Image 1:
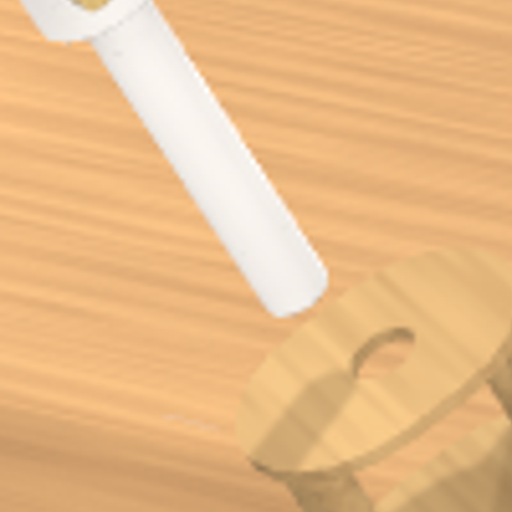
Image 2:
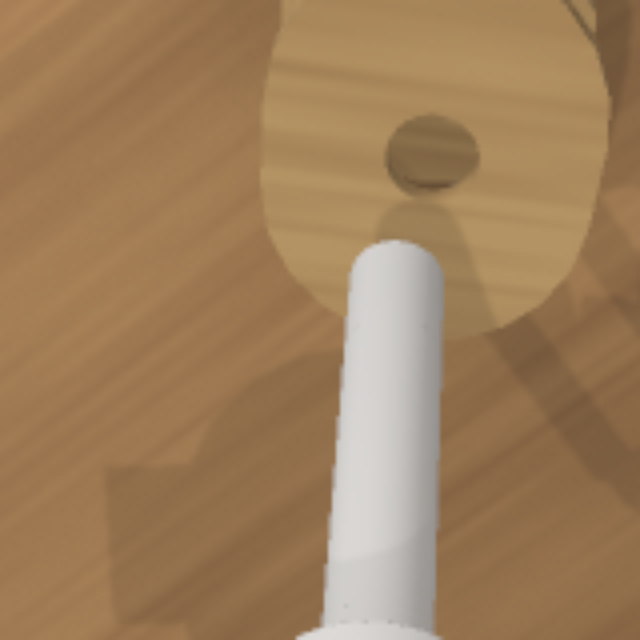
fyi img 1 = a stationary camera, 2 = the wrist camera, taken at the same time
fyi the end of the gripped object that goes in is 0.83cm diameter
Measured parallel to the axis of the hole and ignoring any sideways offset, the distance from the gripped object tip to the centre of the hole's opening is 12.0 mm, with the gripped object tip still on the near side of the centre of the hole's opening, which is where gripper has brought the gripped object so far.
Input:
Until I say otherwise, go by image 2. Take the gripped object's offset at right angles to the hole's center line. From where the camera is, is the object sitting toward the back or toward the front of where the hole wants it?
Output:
back

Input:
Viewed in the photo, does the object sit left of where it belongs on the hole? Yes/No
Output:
Yes

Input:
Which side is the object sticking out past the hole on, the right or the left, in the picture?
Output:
left
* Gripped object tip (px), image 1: [299, 293]
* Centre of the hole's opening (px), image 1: [382, 353]
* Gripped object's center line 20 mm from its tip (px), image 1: [217, 168]
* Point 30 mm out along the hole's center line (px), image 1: [263, 167]
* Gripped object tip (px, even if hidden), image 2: [397, 278]
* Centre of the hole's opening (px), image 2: [432, 159]
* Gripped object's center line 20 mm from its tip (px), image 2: [388, 435]
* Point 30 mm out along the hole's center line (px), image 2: [425, 382]
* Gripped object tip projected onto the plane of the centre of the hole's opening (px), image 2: [401, 196]
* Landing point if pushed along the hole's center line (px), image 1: [346, 366]

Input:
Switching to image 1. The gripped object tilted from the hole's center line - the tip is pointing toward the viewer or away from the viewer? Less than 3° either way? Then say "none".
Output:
none
